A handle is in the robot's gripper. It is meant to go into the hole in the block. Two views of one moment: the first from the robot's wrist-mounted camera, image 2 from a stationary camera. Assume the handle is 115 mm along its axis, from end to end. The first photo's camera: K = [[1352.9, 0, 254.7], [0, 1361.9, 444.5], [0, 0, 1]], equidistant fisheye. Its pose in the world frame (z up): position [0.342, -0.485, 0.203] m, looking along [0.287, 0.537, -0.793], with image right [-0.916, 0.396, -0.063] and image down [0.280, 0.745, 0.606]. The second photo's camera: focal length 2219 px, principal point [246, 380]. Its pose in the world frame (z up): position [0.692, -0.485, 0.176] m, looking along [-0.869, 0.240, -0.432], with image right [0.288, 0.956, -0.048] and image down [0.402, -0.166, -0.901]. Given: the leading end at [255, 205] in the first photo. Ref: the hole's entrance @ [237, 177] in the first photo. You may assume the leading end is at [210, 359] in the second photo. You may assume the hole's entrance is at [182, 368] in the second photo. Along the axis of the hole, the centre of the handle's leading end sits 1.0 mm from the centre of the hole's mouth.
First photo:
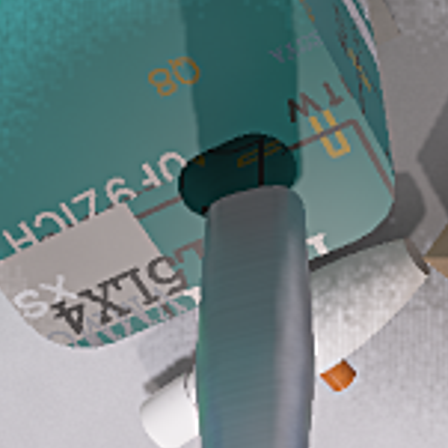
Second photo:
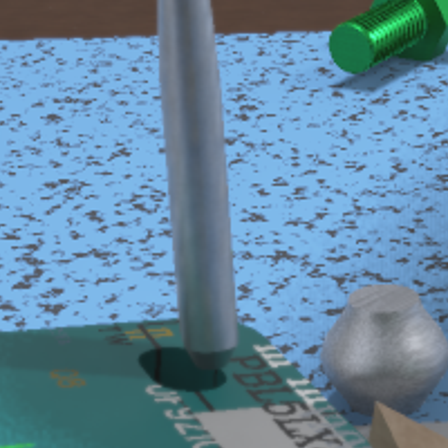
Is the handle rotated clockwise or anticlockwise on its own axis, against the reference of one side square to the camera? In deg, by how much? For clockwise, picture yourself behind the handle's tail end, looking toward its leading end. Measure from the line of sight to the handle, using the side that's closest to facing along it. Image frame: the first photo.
anticlockwise, 15°
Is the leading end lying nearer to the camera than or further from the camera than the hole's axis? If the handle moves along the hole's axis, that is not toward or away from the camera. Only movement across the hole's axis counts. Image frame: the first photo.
further
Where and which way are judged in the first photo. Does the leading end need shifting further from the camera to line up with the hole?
no
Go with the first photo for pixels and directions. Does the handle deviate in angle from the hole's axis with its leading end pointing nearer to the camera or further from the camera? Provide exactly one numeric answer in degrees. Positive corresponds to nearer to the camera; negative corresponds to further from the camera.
-8
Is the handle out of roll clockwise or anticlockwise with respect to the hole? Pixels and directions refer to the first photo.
clockwise
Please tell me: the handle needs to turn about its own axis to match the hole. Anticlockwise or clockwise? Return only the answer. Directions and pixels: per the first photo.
anticlockwise
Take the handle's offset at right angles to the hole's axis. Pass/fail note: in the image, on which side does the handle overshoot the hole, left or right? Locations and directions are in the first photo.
Right
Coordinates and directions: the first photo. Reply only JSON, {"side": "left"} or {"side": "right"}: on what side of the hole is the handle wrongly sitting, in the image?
{"side": "right"}
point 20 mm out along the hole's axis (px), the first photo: [234, 259]
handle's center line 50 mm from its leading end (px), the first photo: [255, 401]
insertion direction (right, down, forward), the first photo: [0.01, -0.69, 0.72]
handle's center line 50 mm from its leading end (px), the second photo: [187, 45]
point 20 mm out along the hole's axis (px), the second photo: [189, 247]
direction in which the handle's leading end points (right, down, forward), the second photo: [0.06, 0.93, 0.37]
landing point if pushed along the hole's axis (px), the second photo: [210, 365]
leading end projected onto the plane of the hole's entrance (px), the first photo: [255, 201]
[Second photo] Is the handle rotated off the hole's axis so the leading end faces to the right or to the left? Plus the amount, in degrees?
right, 8°
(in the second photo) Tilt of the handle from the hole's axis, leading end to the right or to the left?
right
